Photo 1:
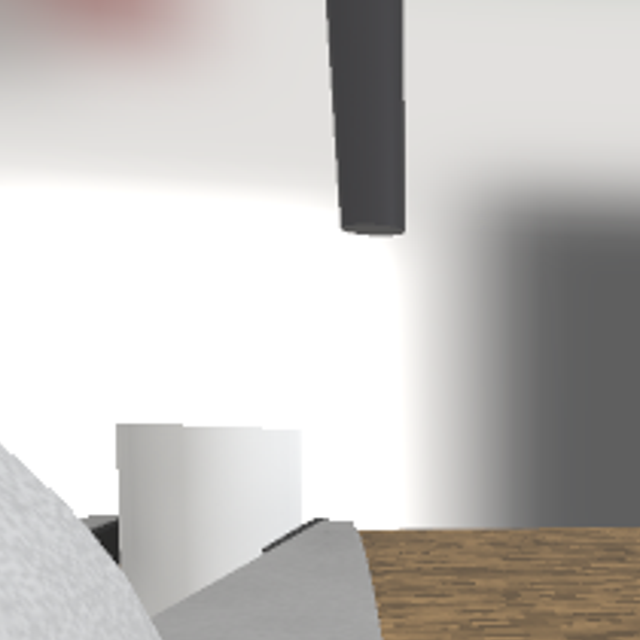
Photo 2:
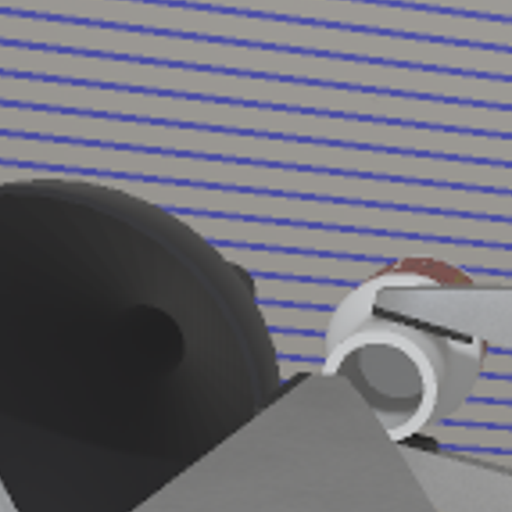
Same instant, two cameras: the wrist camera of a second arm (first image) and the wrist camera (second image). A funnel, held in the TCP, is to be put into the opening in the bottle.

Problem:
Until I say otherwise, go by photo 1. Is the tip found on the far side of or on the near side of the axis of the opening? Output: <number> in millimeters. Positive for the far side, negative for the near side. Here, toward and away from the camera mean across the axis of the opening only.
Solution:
20.3
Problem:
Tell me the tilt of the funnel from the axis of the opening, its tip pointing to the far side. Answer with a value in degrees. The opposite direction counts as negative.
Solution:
1
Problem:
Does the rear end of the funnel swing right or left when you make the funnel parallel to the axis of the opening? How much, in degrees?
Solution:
right, 2°
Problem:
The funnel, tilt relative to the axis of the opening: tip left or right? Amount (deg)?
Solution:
right, 2°
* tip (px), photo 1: x=373, y=230
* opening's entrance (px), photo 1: x=210, y=427
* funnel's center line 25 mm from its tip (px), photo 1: x=366, y=46
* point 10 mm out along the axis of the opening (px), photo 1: x=208, y=345
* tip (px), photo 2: x=227, y=289
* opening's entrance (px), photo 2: x=378, y=387
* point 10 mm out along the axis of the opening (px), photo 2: x=371, y=397
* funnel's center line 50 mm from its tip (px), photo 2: x=137, y=348
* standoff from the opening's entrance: 29.5 mm
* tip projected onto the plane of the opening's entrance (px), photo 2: x=266, y=271
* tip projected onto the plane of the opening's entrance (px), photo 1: x=374, y=435
